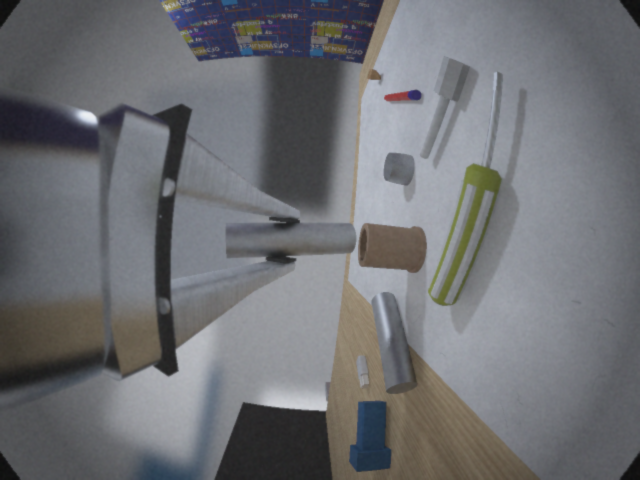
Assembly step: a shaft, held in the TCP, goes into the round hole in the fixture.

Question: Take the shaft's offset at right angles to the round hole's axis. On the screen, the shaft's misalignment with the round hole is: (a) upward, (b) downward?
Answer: (a) upward
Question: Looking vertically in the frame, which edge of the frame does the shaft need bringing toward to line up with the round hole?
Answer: The bottom edge
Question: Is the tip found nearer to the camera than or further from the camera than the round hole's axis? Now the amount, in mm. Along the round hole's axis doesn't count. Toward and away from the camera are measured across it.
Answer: Unclear from this view: probably between 3.0 mm nearer and 12.0 mm further. I'd look again from closer, or from another side.
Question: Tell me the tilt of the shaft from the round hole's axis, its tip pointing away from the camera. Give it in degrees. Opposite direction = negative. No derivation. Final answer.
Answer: 18
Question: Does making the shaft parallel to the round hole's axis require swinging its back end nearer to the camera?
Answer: No
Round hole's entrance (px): (362, 244)
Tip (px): (348, 238)
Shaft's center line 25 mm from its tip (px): (318, 238)
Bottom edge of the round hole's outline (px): (361, 260)
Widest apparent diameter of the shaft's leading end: 31 px
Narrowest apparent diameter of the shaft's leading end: 14 px
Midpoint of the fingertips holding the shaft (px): (288, 239)
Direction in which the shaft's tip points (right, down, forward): [0.94, -0.02, 0.35]
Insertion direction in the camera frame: [0.99, 0.09, 0.04]
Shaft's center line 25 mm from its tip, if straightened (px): (317, 235)
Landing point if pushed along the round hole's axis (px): (363, 239)
